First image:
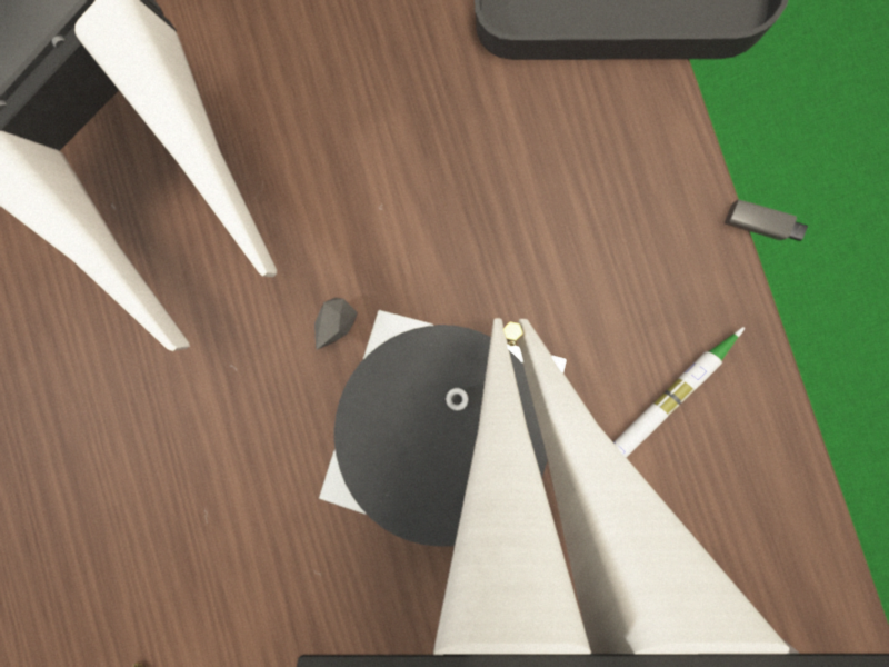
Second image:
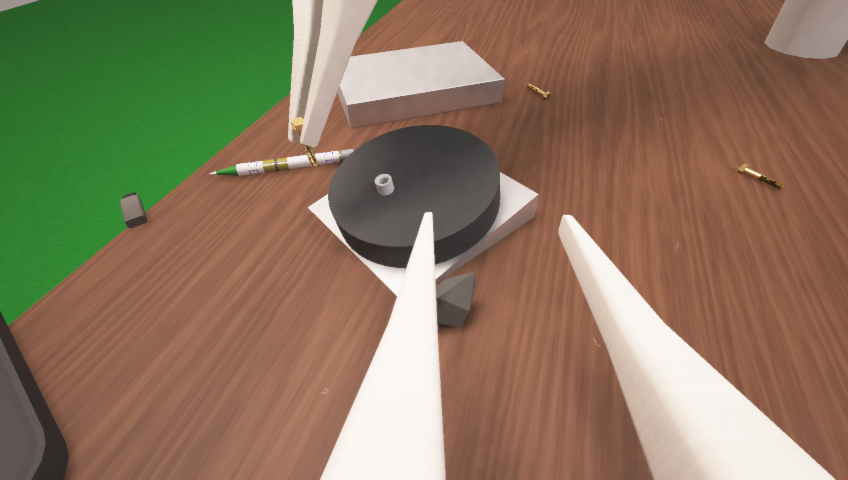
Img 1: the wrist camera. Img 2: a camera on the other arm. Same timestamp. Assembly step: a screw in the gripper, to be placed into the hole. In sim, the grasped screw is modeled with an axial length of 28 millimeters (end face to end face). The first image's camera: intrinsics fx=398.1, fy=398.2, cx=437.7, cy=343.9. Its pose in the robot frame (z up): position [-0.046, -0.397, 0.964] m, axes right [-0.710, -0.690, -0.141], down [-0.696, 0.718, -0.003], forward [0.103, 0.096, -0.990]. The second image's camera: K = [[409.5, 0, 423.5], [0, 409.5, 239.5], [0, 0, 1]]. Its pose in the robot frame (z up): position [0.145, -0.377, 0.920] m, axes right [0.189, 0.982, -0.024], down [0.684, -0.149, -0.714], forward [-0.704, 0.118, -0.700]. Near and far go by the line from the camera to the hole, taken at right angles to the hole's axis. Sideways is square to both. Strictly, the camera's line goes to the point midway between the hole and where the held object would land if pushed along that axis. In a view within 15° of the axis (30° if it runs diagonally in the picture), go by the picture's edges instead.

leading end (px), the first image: (511,342)
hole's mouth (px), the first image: (457,399)
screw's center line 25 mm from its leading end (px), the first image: (512,332)
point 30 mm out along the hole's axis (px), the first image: (453,396)
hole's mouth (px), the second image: (382,179)
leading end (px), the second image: (314,164)
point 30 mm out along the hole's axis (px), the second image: (369,137)
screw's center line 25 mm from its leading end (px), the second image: (299,125)
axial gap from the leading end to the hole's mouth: 21.7 mm
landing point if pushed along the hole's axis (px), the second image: (328,193)
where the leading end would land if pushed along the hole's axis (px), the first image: (507,350)
